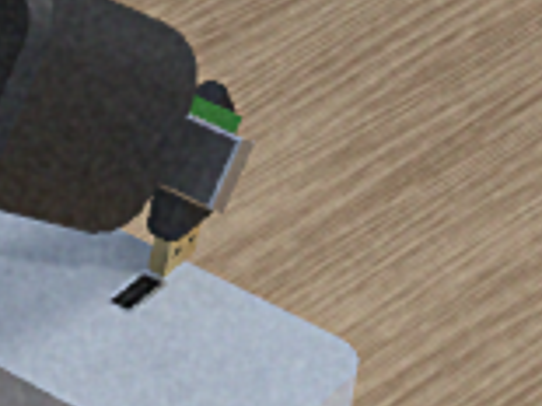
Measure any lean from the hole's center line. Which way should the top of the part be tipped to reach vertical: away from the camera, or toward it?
away
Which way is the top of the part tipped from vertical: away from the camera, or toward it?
toward
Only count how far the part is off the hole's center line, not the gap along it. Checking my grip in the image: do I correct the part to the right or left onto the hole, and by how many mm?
Left, 6.9 mm
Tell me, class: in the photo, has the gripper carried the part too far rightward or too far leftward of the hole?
It has carried it too far rightward.
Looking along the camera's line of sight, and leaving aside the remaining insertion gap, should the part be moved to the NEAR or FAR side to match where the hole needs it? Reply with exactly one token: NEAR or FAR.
NEAR
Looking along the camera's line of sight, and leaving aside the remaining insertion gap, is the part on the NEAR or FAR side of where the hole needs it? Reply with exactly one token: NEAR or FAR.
FAR
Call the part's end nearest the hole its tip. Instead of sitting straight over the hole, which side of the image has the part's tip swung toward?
Left
